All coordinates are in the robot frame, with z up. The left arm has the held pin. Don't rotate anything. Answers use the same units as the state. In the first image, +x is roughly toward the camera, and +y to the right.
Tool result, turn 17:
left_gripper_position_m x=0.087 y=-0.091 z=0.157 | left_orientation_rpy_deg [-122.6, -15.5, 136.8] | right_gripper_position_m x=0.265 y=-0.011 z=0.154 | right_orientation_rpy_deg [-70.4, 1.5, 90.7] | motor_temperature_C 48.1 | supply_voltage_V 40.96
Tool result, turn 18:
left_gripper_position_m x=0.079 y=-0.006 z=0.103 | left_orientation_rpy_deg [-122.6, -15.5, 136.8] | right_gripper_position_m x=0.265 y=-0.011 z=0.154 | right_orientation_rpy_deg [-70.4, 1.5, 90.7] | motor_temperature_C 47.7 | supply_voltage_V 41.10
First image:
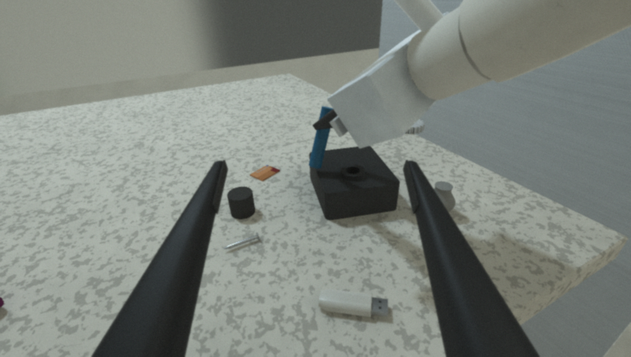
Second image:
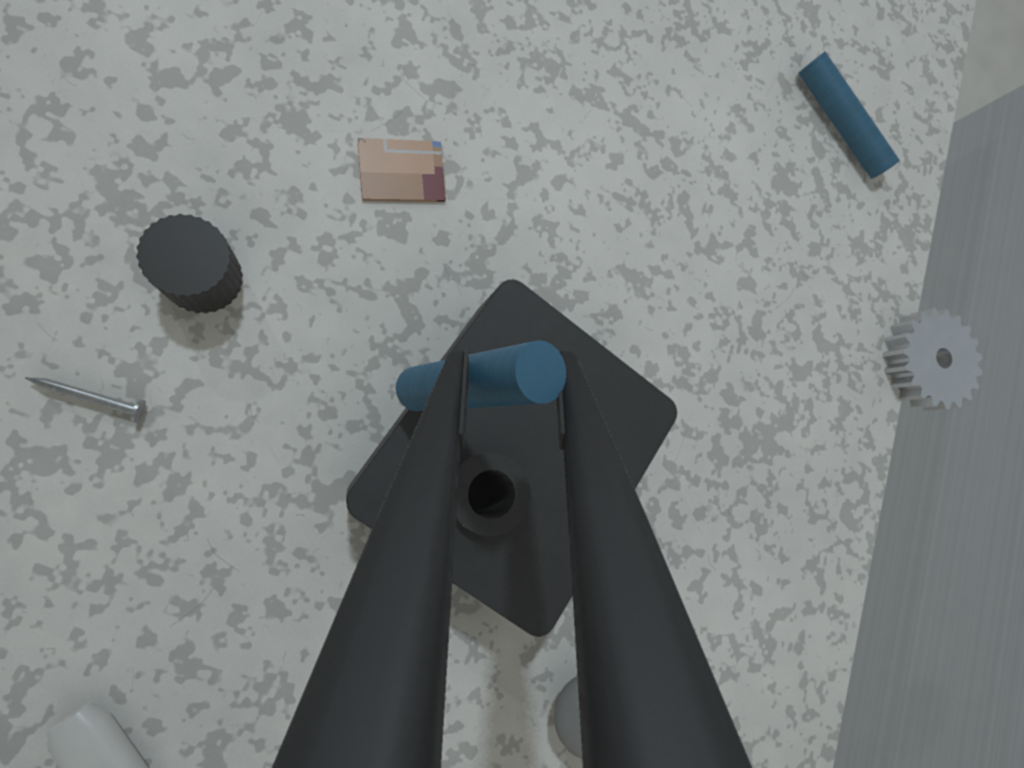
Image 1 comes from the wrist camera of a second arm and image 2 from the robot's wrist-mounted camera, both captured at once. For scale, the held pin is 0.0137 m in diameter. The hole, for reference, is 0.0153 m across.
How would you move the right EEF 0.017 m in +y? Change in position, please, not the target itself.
x=0.000 y=0.017 z=0.000
